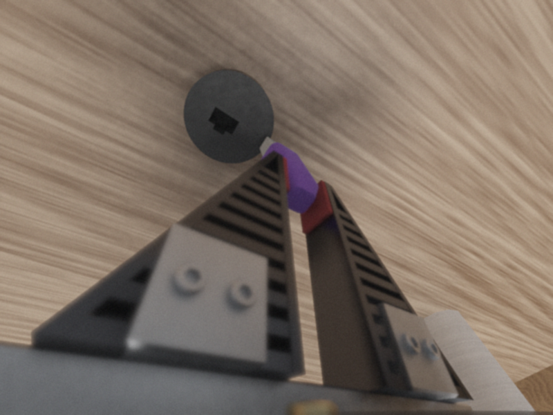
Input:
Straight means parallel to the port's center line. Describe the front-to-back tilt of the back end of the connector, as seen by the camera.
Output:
Leaning away from the camera
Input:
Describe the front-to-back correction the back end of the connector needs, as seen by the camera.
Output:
Leaning toward the camera
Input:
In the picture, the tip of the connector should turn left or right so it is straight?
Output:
right
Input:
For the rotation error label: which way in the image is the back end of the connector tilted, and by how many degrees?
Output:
Right, 5°
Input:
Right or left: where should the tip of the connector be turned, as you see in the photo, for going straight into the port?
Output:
right
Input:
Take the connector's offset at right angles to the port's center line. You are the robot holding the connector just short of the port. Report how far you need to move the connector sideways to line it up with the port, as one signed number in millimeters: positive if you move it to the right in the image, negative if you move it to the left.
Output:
-22.5 mm
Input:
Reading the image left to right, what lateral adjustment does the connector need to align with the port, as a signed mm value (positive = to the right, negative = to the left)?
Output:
-22.5 mm
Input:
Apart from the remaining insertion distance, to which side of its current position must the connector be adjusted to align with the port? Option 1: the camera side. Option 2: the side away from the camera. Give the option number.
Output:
1
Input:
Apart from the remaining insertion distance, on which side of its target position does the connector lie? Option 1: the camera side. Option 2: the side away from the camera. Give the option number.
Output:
2
